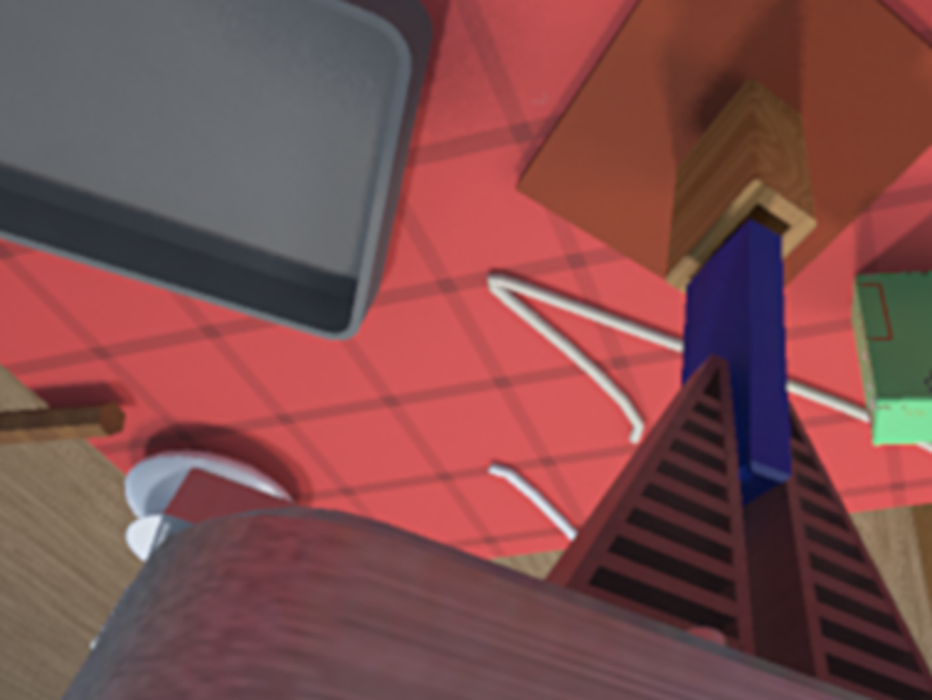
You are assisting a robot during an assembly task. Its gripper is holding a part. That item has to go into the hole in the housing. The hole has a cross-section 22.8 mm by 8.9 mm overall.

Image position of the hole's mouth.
(738, 252)
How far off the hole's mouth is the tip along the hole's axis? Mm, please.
6 mm
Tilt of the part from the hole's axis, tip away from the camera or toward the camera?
toward
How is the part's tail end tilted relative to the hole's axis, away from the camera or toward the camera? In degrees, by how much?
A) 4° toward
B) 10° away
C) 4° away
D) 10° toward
B
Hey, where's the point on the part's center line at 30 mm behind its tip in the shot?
(730, 383)
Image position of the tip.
(732, 258)
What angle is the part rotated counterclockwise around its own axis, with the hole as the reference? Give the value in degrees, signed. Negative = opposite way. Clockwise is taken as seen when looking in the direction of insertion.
3
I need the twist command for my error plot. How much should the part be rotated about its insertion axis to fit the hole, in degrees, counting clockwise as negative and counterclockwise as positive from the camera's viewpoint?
-3°
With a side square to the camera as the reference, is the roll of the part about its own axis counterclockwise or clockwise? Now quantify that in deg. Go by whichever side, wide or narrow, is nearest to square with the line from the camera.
clockwise, 35°
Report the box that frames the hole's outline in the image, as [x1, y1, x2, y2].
[687, 202, 792, 298]
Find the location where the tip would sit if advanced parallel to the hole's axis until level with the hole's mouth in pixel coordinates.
(732, 241)
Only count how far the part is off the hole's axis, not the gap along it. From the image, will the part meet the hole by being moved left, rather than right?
No
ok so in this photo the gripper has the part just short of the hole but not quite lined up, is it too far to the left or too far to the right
too far to the left
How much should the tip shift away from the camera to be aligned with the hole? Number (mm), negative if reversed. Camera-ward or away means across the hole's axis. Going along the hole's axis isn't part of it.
3
